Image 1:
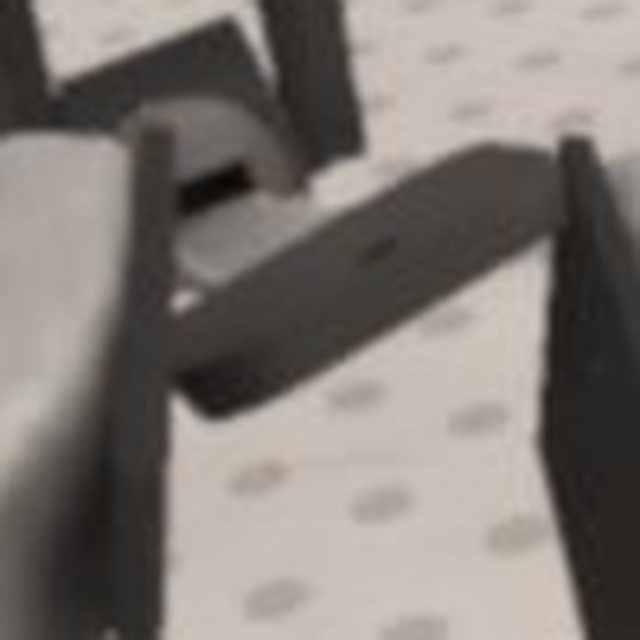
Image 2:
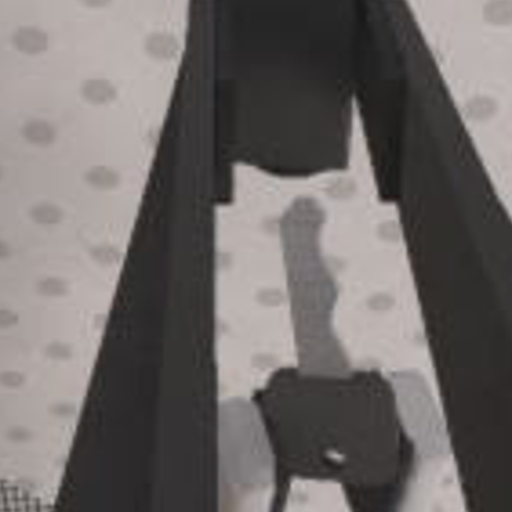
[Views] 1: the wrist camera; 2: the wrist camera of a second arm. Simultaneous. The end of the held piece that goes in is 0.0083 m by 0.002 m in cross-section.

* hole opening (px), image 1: [192, 196]
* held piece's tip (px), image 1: [227, 223]
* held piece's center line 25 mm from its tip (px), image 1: [292, 249]
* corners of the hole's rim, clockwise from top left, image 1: [126, 202], [245, 155], [258, 190], [140, 237]
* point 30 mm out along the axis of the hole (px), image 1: [223, 310]
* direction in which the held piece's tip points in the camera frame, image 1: [-0.16, 0.00, 0.99]
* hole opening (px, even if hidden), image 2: [292, 148]
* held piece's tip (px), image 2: [304, 199]
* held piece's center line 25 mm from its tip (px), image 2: [321, 336]
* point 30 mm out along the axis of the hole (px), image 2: [290, 300]
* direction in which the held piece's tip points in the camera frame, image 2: [-0.13, -0.90, -0.41]
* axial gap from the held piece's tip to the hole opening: 9.6 mm
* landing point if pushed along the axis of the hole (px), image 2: [305, 147]
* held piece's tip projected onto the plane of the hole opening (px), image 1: [217, 191]
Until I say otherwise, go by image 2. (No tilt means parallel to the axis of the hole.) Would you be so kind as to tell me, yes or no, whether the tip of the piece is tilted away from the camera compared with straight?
Yes
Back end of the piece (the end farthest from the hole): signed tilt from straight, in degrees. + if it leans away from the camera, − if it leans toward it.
-8°
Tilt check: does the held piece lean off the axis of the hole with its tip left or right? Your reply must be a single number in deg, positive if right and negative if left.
-7
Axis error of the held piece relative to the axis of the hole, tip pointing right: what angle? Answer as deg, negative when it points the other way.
-7
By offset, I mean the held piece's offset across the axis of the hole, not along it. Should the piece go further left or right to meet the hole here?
left
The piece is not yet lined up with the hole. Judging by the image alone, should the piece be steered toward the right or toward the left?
Toward the left
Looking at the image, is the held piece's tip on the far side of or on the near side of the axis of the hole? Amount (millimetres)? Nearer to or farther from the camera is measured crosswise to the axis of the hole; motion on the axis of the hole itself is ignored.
far side, 0.2 mm
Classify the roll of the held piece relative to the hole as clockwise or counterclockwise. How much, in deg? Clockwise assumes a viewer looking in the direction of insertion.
counterclockwise, 7°
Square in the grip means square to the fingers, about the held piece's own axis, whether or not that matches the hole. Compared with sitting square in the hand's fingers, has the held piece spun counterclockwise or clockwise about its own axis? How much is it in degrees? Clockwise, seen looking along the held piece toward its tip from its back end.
counterclockwise, 31°
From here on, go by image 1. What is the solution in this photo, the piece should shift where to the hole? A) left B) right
A
